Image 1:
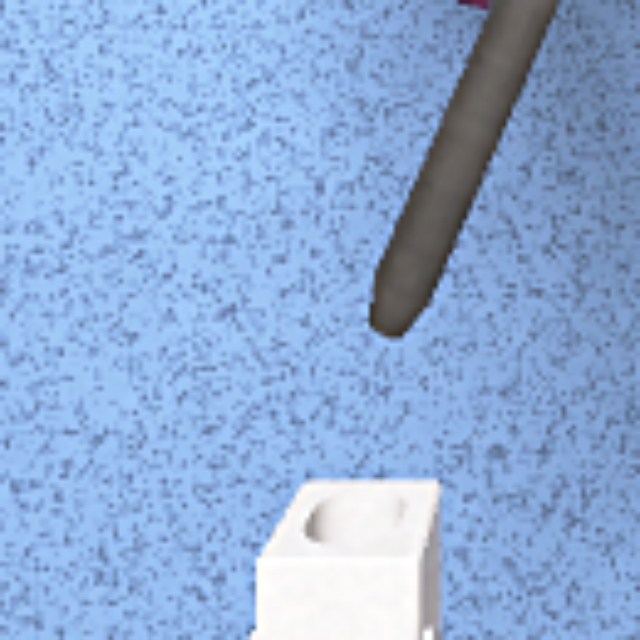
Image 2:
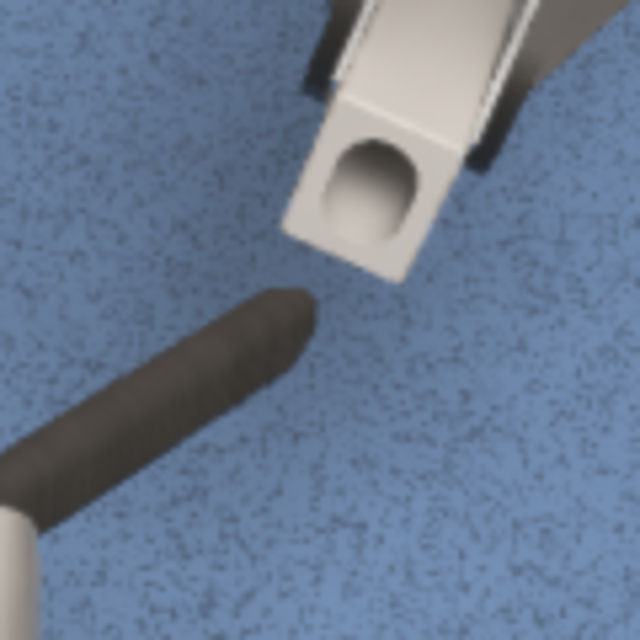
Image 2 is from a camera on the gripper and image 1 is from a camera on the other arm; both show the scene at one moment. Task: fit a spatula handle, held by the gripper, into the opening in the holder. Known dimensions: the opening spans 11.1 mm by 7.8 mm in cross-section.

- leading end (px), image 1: (384, 328)
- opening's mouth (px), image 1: (356, 516)
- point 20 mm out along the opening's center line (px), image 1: (359, 272)
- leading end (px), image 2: (303, 313)
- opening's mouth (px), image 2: (370, 193)
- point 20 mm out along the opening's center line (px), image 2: (321, 316)
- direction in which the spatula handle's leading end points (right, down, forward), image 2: [0.57, -0.49, 0.66]
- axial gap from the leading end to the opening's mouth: 14 mm
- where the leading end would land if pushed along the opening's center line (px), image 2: (337, 229)
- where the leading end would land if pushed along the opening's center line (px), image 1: (382, 492)

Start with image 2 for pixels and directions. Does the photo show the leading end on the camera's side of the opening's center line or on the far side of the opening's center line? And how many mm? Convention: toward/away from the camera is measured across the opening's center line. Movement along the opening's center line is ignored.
5 mm to the far side

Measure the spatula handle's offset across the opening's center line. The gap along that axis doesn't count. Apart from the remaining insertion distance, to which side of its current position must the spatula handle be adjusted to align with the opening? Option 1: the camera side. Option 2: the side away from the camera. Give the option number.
1

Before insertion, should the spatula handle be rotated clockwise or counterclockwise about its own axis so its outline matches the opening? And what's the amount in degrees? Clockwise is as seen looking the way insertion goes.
16 deg clockwise

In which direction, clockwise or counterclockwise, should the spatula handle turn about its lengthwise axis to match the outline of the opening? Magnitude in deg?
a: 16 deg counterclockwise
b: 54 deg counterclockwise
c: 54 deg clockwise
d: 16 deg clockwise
d

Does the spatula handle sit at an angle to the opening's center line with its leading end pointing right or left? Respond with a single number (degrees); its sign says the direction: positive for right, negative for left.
+23

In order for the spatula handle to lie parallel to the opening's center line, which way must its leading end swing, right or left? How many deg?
23 deg left

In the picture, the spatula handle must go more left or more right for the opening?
More right

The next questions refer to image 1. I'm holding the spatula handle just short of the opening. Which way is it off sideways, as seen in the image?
Right.

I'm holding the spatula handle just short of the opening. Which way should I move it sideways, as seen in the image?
Left.

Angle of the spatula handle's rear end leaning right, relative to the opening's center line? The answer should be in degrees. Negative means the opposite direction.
+23

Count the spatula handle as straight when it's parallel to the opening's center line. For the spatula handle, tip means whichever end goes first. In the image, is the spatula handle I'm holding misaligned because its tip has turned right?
No
